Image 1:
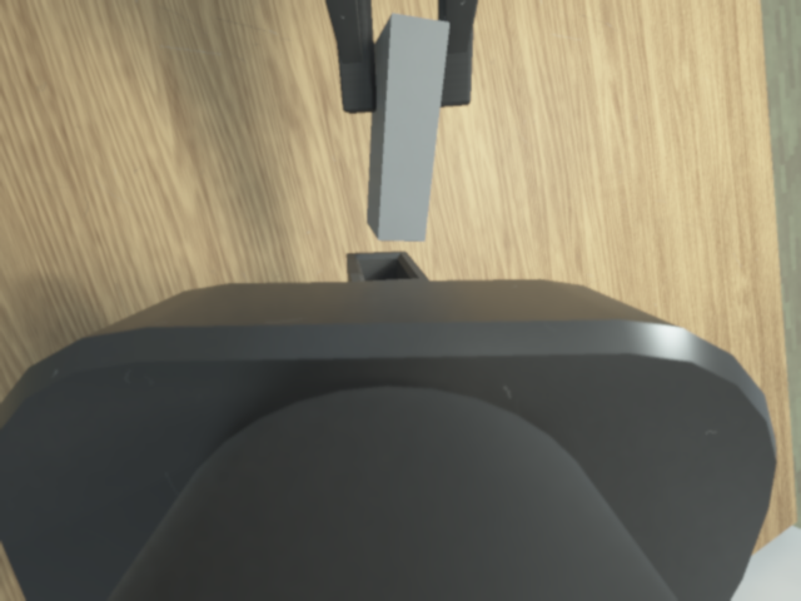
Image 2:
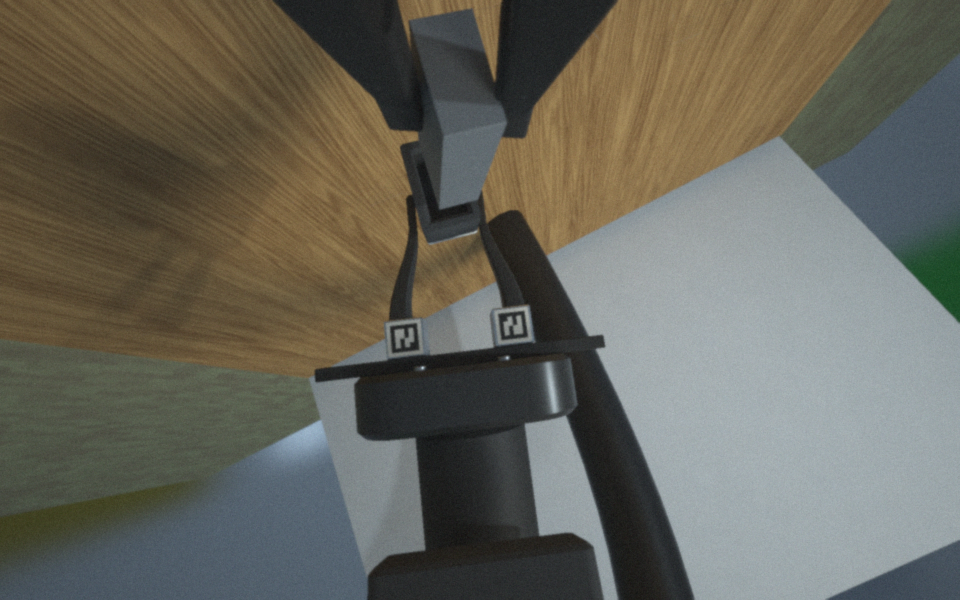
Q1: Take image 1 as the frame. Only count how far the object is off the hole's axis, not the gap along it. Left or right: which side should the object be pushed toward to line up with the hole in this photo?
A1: left
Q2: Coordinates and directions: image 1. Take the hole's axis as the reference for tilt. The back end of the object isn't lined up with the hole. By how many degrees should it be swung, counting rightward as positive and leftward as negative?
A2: -4°
